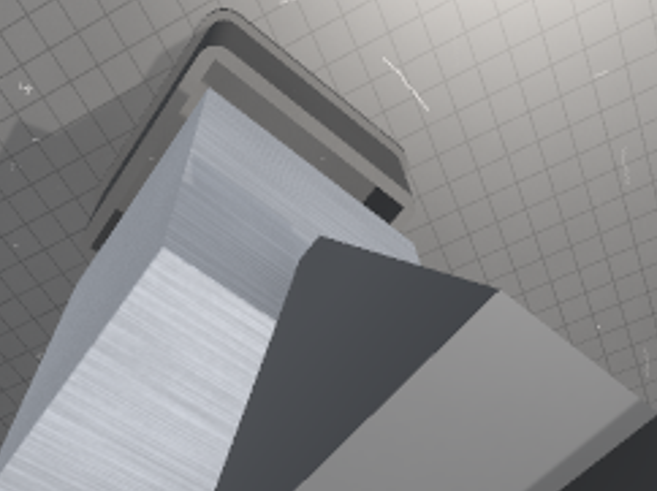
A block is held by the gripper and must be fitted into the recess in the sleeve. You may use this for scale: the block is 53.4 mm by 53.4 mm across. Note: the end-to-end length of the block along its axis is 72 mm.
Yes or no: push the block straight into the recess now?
Yes. It's lined up and straight, so slide it straight in.

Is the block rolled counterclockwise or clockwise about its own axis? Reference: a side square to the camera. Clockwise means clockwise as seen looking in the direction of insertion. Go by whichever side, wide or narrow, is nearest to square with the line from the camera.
Clockwise
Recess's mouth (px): (245, 227)
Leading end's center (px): (242, 264)
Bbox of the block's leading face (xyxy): [76, 86, 413, 401]
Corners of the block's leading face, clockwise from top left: (209, 86), (413, 243), (268, 401), (76, 285)
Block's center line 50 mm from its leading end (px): (230, 395)
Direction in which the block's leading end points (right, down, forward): [-0.03, -0.59, 0.81]
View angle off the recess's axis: 23.5 deg
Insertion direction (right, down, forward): [-0.02, -0.59, 0.81]
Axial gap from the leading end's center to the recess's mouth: 20.1 mm
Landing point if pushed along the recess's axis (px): (246, 227)
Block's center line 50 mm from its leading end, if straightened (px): (230, 395)
